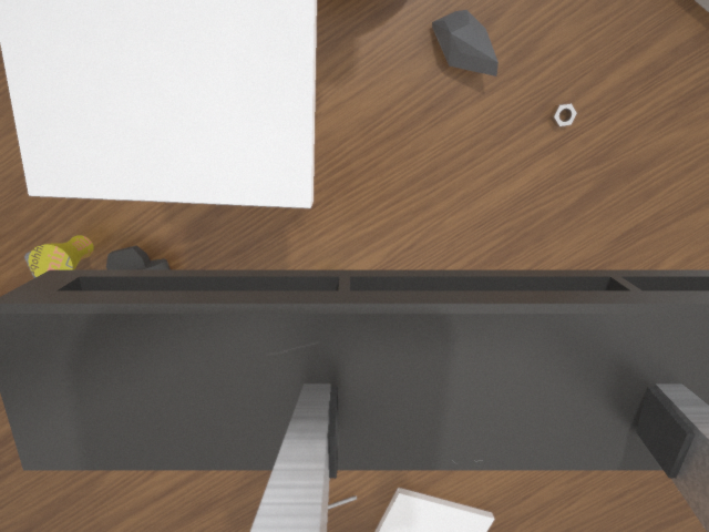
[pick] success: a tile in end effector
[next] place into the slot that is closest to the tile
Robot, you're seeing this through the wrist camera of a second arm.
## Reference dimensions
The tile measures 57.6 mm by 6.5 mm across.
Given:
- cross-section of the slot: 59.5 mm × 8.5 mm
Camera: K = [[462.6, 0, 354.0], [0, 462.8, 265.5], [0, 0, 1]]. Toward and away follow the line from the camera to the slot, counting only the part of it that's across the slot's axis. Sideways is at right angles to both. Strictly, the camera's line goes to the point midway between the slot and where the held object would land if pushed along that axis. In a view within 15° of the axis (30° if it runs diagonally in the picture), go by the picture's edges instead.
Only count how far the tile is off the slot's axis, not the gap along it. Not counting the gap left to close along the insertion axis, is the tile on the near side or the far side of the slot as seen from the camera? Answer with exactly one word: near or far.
far
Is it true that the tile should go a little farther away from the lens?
No
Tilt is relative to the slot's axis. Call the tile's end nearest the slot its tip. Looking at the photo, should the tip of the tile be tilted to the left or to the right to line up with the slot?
To the right.
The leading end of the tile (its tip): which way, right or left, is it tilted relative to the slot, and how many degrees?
Left, 3°
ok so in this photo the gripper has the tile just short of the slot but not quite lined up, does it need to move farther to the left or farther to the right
farther to the right
